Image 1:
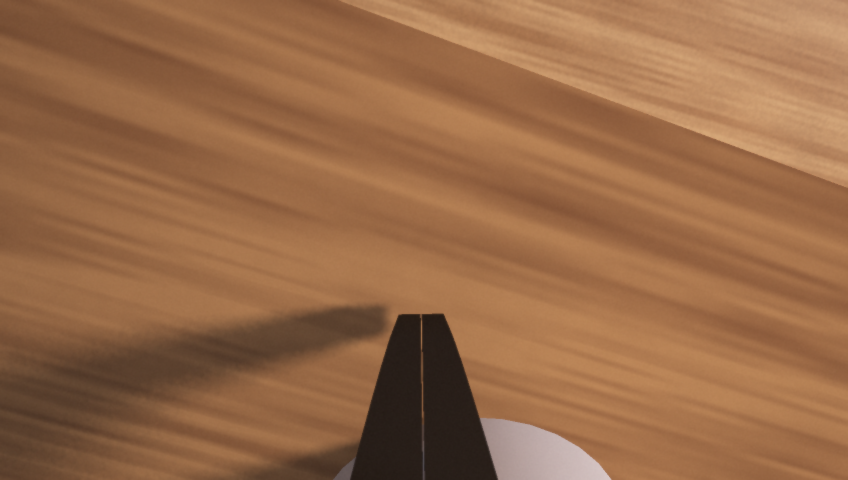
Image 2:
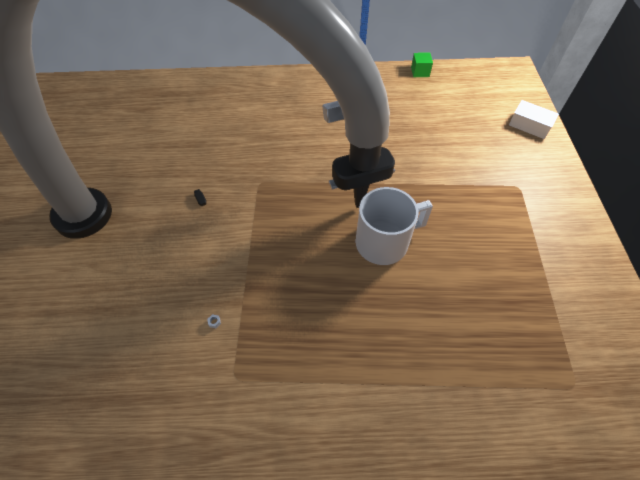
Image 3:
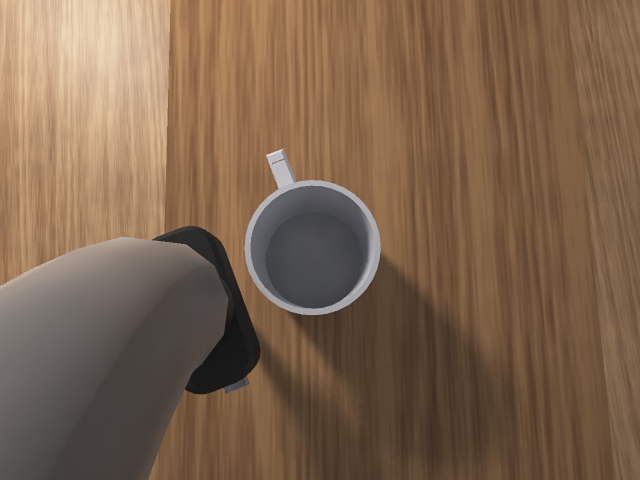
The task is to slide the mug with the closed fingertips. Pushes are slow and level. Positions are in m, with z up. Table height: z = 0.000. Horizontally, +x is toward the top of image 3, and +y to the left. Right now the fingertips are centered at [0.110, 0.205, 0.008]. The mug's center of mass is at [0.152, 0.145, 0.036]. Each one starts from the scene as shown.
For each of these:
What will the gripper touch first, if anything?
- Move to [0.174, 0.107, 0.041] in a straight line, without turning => The mug
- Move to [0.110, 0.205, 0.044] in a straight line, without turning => Nothing
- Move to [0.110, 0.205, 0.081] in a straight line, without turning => Nothing
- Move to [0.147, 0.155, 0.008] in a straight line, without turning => The mug
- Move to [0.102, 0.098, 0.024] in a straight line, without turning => The mug
